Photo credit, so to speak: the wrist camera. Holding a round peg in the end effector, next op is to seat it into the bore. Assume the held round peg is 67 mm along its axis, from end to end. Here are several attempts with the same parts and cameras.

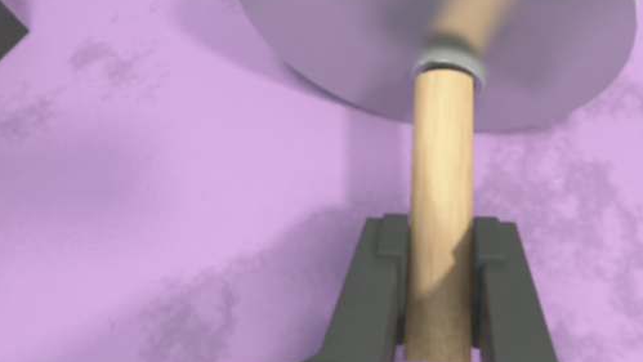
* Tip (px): (443, 82)
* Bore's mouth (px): (447, 82)
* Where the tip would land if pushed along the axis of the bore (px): (446, 72)
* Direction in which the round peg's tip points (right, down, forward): [0.04, -0.94, 0.33]
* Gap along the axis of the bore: 3.1 mm

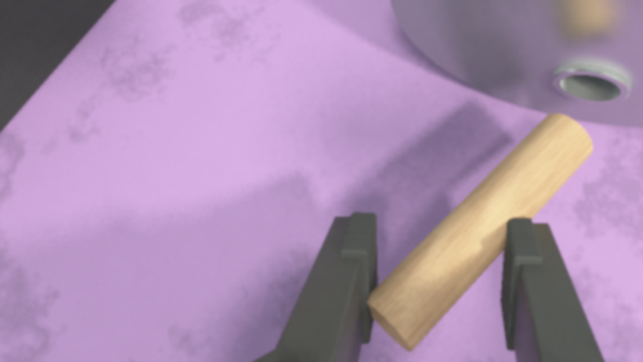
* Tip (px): (567, 135)
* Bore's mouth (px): (589, 88)
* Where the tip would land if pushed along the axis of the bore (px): (577, 90)
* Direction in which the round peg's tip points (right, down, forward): [0.69, -0.62, 0.37]
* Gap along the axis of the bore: 13.1 mm

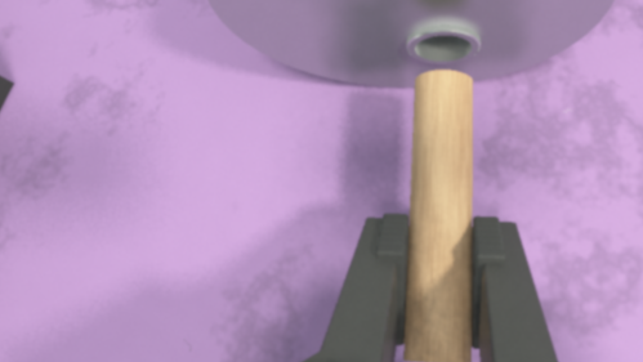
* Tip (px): (443, 82)
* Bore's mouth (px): (443, 48)
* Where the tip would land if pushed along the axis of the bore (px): (443, 43)
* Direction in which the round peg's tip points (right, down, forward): [0.04, -0.94, 0.33]
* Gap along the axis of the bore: 11.1 mm

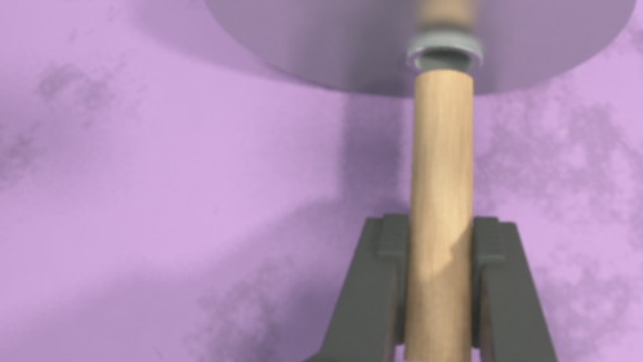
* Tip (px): (443, 82)
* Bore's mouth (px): (444, 63)
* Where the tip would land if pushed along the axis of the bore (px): (444, 63)
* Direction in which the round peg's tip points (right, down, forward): [0.04, -0.94, 0.33]
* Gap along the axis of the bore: 5.4 mm

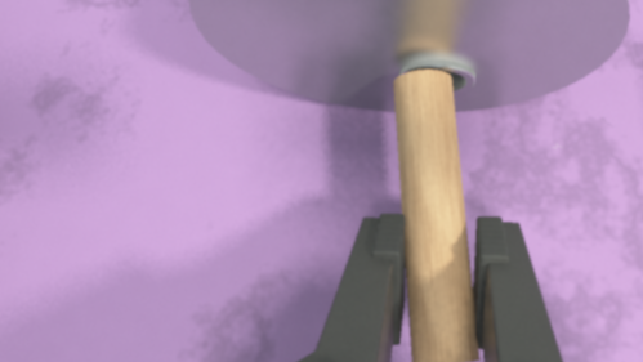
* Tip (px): (422, 81)
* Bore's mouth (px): (437, 82)
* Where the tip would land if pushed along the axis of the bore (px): (422, 78)
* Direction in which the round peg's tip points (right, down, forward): [-0.07, -0.95, 0.31]
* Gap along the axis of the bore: 1.0 mm

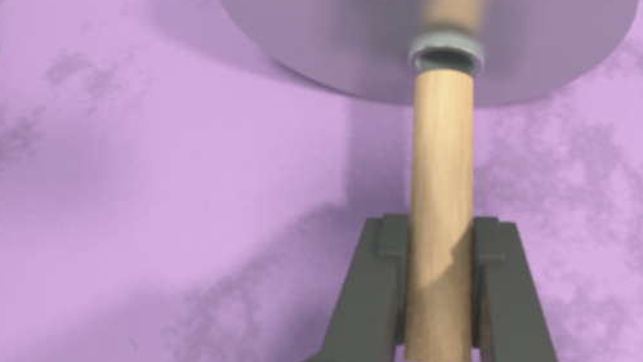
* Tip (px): (443, 82)
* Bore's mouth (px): (445, 65)
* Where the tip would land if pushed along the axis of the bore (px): (445, 65)
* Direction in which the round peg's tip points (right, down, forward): [0.04, -0.94, 0.33]
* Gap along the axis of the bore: 4.9 mm

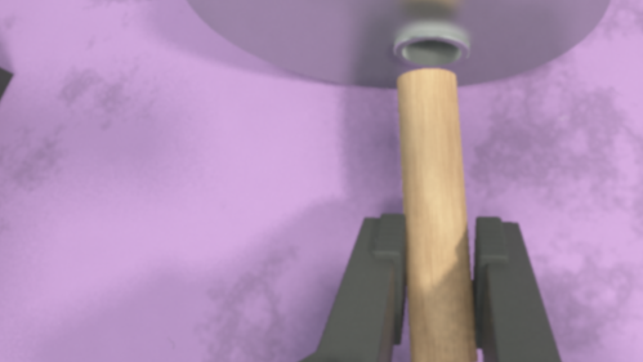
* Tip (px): (426, 79)
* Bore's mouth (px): (431, 53)
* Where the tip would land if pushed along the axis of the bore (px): (427, 50)
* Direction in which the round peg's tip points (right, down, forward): [-0.05, -0.96, 0.27]
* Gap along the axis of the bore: 8.1 mm

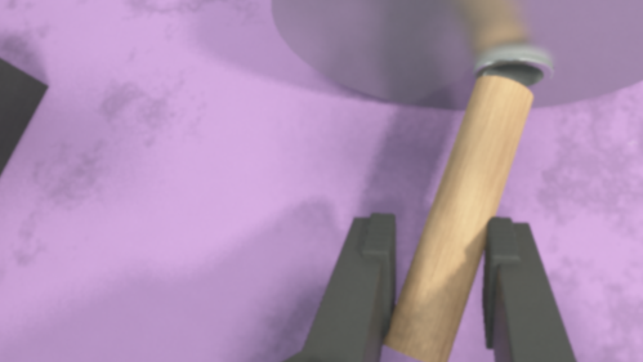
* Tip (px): (504, 90)
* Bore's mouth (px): (513, 76)
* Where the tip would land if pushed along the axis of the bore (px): (504, 78)
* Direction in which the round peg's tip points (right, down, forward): [0.35, -0.90, 0.28]
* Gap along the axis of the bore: 3.3 mm
